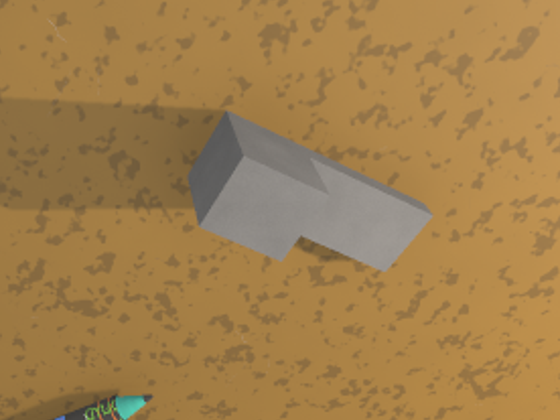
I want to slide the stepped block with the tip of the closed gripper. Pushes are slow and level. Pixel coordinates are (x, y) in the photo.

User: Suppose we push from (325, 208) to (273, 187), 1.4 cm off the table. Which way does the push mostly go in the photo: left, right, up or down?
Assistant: left

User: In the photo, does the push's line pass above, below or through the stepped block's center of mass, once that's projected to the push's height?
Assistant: Through it

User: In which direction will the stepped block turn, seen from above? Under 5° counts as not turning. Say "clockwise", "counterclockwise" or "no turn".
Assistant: no turn
